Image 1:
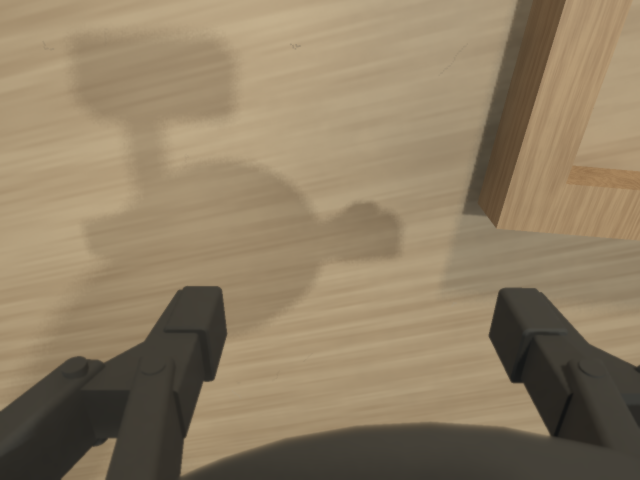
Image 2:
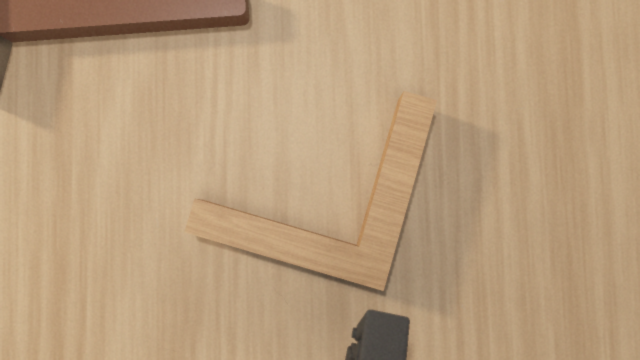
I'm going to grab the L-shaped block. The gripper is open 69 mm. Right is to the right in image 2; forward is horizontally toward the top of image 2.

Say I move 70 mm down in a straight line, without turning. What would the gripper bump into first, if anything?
Nothing
